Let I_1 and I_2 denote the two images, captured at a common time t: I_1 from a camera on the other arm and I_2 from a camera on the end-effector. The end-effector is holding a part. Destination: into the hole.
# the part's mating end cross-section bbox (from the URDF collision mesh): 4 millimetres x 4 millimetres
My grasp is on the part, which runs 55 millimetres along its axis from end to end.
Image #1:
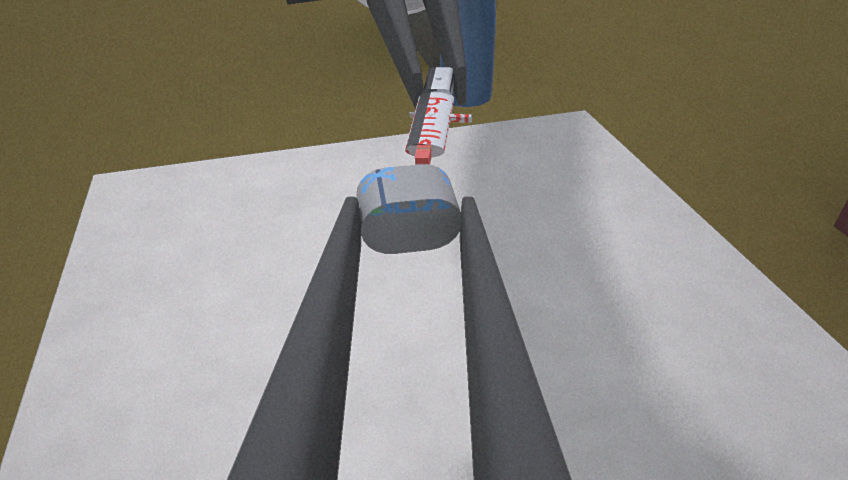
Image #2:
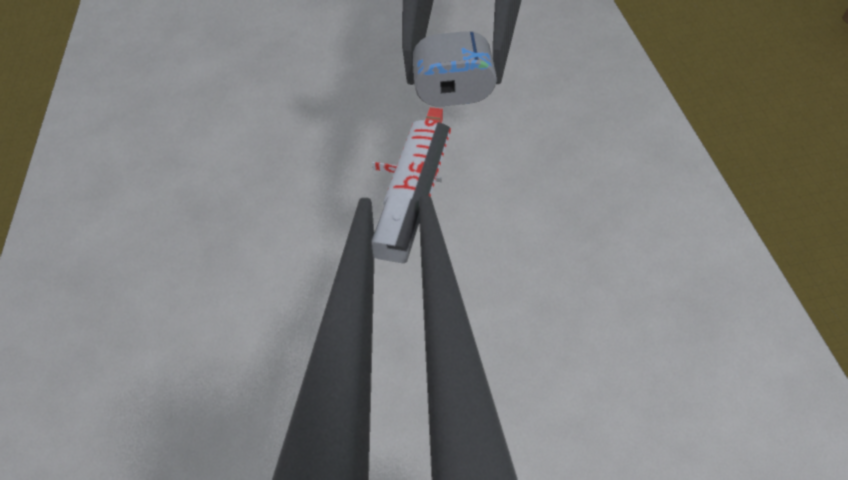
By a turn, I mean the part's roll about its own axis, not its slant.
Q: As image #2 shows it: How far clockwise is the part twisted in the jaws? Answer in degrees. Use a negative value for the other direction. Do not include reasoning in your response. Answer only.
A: -2
